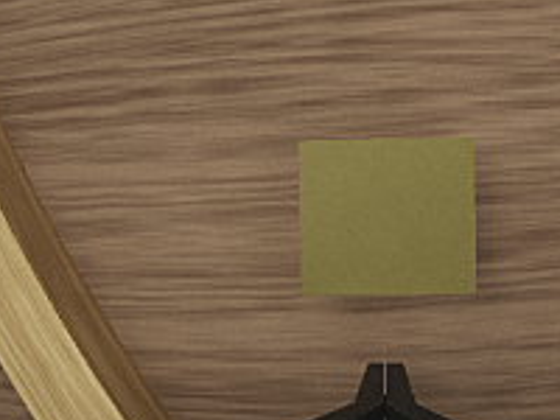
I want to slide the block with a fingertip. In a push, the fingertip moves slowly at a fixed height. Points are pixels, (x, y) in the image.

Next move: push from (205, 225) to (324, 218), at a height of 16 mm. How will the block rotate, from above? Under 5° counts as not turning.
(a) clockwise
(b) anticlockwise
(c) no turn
c
